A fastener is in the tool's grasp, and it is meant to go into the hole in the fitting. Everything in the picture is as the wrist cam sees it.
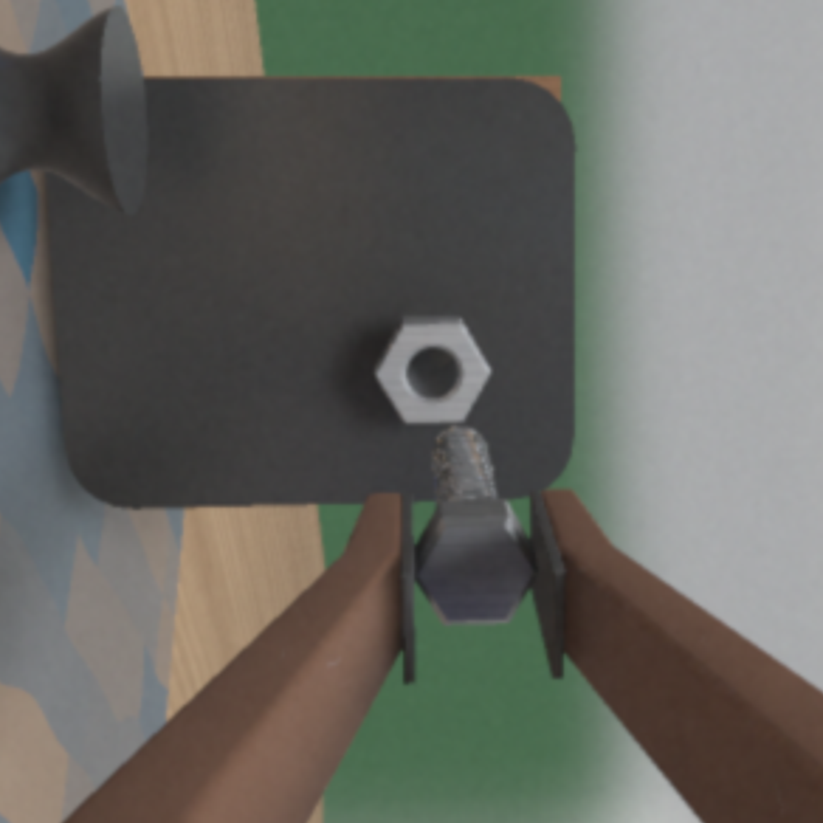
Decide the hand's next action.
Swing the fastener's tail end 3° toward the top of the picture, pivoting on its tip. Move the fastener 3 mm to the left and 5 mm toward the top of the picture. Then push it straight in.
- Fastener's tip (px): (459, 451)
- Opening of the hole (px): (432, 373)
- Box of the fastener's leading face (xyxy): [433, 425, 486, 476]
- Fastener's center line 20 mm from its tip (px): (465, 495)
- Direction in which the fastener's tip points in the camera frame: [-0.07, -0.24, 0.97]
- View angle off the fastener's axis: 17°
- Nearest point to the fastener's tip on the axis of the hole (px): (437, 417)
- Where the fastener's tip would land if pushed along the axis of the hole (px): (451, 402)
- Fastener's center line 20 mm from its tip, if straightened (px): (465, 487)
